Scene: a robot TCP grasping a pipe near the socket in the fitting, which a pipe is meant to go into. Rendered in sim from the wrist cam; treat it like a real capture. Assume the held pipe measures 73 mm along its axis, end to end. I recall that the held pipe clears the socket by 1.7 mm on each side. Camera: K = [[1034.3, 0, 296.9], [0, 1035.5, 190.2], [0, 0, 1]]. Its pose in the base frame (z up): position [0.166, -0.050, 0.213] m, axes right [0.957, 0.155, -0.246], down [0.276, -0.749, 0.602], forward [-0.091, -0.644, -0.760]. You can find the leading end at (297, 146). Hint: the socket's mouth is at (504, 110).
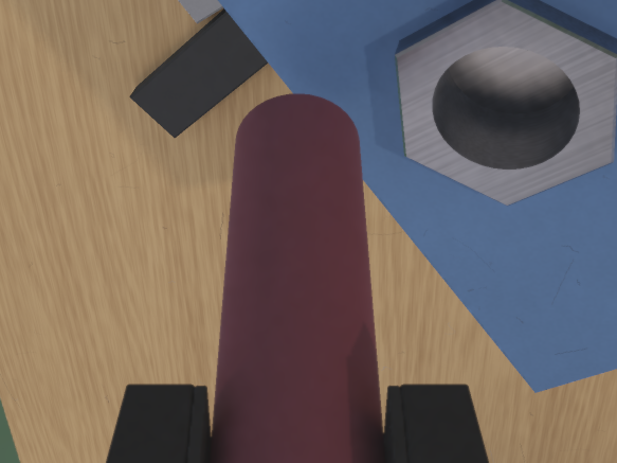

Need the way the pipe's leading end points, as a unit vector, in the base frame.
[-0.24, -0.04, -0.97]
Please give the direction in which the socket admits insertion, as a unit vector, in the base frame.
[0.00, 0.00, -1.00]
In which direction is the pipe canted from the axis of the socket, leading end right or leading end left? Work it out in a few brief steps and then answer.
Leading end at (297, 146)
50 mm back along its center line: (297, 439)
If it were straight, that would be at (175, 428)
The difference has a component of 120.1 px right
At about 9.95 px/mm, that's 120.1 / 9.95 = 12.1 mm
Its tail end leans asin(12.1 / 50) = 14° that way, so its leading end points left
Answer: left
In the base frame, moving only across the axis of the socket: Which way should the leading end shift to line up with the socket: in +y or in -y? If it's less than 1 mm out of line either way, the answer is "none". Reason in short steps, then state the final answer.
Move right ≈ 26.1 mm, along [1.00, -0.02, 0.00]
Move away from the camera ≈ -6.8 mm, along [-0.02, -1.00, 0.00]
y: 26.1 × -0.02 + -6.8 × -1.0 = 6.3 mm
Answer: +y
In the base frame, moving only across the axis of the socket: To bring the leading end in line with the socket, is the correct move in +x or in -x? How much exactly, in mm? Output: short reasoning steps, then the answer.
Move right ≈ 26.1 mm, along [1.00, -0.02, 0.00]
Move away from the camera ≈ -6.8 mm, along [-0.02, -1.00, 0.00]
x: 26.1 × 1.0 + -6.8 × -0.02 = 26.2 mm
Answer: +x, 26.2 mm
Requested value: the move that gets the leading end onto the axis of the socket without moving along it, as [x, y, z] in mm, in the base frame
[26.2, 6.4, 0.0]
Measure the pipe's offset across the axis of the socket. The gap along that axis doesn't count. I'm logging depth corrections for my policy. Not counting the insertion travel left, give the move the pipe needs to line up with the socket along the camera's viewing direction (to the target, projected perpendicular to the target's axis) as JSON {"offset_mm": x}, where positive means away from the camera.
{"offset_mm": -6.8}
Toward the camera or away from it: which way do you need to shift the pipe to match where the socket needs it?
Toward
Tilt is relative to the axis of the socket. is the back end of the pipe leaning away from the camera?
no
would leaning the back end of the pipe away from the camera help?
yes
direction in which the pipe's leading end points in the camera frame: [0.00, -0.62, 0.79]
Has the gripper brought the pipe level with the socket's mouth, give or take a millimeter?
no
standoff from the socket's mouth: 12.6 mm
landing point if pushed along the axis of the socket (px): (318, 97)
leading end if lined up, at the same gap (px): (495, 162)
